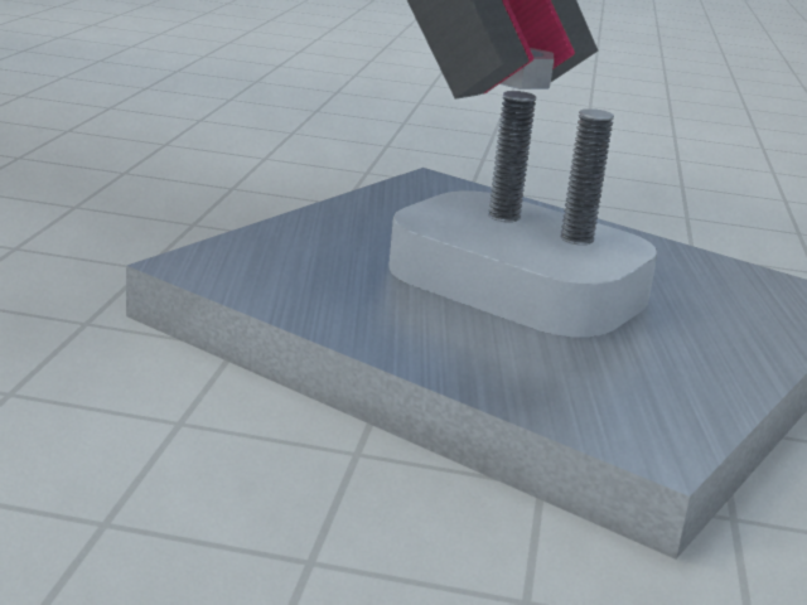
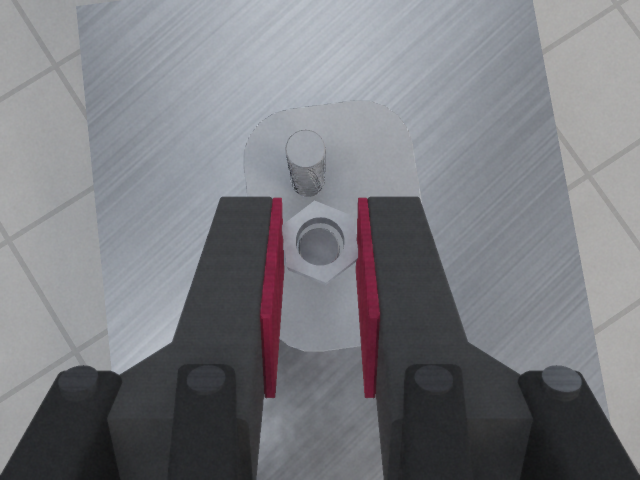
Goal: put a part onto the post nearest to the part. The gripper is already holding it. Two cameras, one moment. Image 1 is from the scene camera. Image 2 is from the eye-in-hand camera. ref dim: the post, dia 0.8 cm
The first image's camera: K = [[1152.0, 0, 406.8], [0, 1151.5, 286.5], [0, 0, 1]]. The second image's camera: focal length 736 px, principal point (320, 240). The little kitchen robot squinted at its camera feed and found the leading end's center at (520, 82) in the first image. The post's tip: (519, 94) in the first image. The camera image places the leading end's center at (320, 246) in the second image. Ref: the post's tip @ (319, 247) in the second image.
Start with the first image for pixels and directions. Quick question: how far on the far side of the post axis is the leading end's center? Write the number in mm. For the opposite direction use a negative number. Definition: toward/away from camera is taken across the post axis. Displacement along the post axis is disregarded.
0
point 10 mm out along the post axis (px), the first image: (525, 50)
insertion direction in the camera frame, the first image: [-0.09, 0.92, 0.39]
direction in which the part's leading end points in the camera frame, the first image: [-0.09, 0.92, 0.39]
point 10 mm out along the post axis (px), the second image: (319, 241)
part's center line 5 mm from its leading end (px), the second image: (320, 242)
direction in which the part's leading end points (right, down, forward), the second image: [0.00, 0.13, 0.99]
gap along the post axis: 3 mm
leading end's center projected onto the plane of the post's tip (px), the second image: (320, 247)
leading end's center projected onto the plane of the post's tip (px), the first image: (519, 94)
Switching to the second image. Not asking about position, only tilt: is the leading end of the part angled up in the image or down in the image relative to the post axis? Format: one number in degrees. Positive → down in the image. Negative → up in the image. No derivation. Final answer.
0
